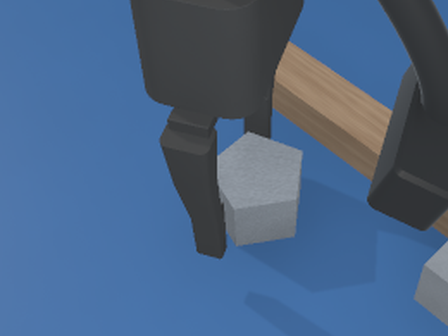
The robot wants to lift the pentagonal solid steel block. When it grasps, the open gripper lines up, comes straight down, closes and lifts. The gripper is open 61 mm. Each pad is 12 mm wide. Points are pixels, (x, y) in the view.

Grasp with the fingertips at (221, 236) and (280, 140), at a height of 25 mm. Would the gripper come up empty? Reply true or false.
false
